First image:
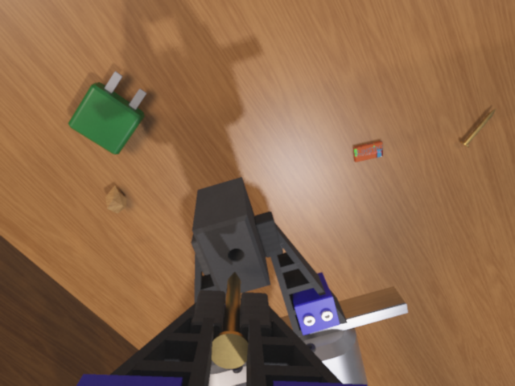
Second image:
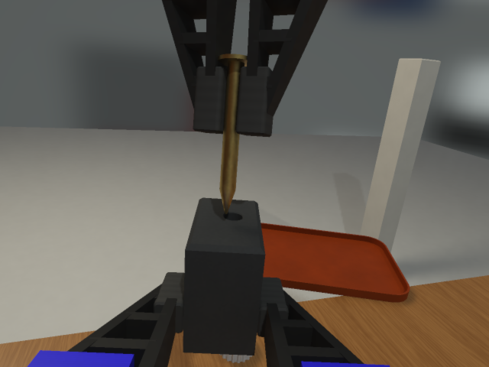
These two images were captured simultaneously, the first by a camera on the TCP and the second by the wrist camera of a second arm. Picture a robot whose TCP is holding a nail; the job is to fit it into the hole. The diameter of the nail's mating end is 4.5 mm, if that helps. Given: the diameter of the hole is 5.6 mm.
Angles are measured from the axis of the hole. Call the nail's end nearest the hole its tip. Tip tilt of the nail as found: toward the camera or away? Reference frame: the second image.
As found, the tip is tilted 12.9° toward the camera.

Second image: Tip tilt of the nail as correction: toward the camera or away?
As correction, the tip should be tilted 12.9° away from the camera.

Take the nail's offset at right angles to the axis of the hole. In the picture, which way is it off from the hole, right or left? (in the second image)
left

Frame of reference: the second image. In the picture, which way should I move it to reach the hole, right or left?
right

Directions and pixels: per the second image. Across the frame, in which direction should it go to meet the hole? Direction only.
right

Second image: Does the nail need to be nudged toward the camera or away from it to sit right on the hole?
Away from it
